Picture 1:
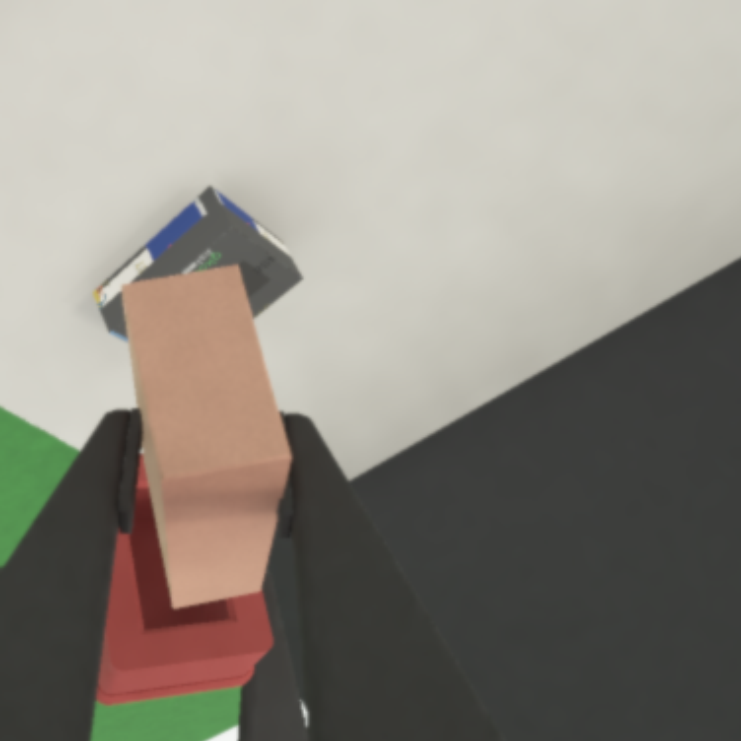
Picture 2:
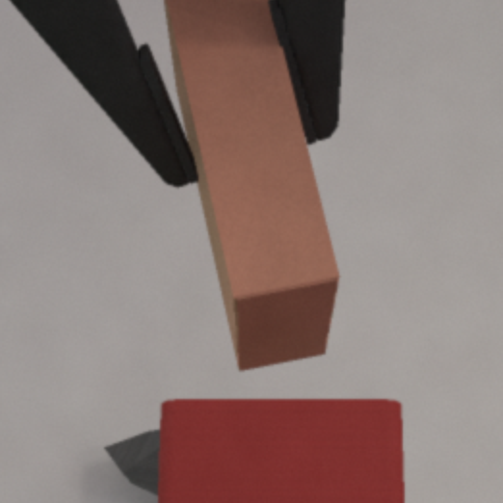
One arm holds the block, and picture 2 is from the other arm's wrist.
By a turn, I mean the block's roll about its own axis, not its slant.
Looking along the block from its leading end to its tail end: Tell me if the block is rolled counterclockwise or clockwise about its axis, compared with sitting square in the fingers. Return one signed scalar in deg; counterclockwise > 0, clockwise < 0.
-13

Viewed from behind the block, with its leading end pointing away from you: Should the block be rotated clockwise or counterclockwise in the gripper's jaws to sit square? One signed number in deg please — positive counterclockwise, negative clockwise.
-13

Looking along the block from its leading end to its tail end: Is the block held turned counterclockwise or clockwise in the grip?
Clockwise

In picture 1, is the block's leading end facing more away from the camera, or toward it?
Away
